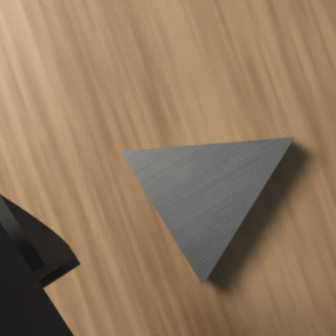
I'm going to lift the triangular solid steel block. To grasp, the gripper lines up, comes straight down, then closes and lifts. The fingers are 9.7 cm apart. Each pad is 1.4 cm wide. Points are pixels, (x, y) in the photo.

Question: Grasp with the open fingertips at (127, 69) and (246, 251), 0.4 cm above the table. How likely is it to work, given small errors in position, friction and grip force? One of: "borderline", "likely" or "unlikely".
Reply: borderline
